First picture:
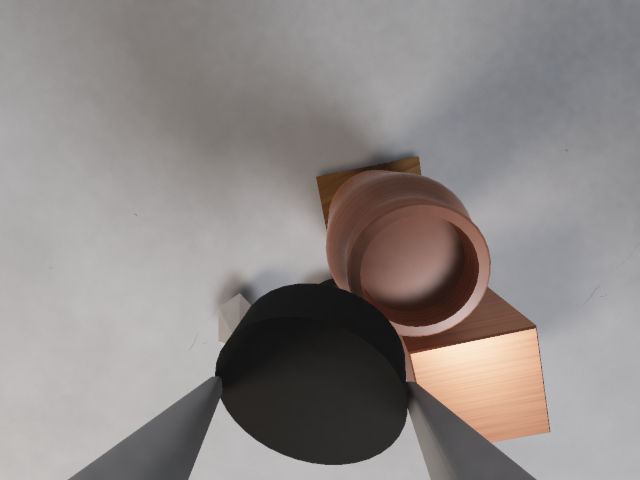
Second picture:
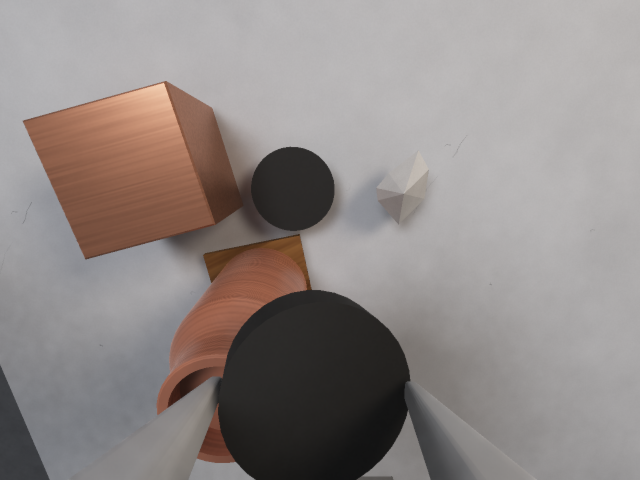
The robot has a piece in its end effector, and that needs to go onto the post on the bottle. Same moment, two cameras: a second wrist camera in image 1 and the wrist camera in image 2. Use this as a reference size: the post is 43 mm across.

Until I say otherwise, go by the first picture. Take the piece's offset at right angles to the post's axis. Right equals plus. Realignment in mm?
34.3 mm
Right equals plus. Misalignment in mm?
-34.3 mm
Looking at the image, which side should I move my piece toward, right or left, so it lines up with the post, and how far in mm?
Right, 34.3 mm
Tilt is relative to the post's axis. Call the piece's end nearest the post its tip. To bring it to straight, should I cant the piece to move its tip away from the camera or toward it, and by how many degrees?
Tip away from the camera, 8°
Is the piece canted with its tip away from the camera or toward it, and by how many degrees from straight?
Tip toward the camera, 8°
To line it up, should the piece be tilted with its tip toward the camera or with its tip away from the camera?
Tilt it 8° with its tip away from the camera.
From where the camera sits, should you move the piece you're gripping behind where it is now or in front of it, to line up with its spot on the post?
In front
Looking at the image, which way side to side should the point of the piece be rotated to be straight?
Left
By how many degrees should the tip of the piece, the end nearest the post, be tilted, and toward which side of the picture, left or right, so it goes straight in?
11° to the left
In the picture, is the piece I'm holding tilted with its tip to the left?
No
